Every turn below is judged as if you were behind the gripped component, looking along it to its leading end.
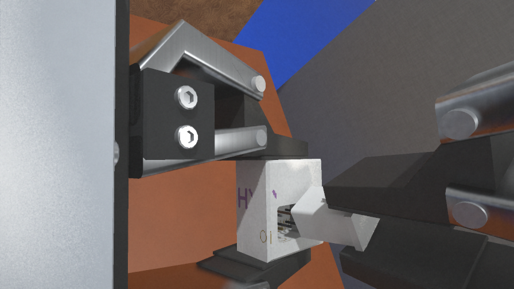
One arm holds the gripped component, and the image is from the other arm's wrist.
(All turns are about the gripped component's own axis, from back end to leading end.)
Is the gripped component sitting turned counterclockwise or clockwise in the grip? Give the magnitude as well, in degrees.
9 degrees counterclockwise
